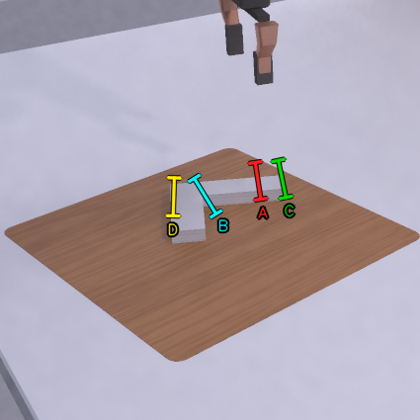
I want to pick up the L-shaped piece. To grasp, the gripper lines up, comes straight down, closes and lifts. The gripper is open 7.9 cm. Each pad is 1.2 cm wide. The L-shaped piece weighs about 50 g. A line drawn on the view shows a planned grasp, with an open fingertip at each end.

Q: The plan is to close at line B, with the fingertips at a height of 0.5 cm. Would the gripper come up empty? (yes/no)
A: no
